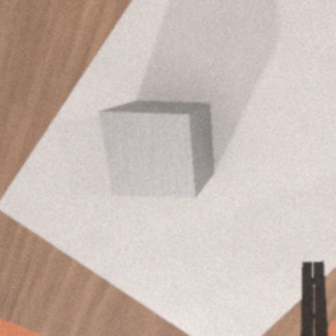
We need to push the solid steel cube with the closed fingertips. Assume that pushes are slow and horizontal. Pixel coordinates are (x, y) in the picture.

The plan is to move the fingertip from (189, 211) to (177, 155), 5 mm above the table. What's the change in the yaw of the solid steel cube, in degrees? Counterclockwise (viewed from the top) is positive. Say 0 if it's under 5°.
0
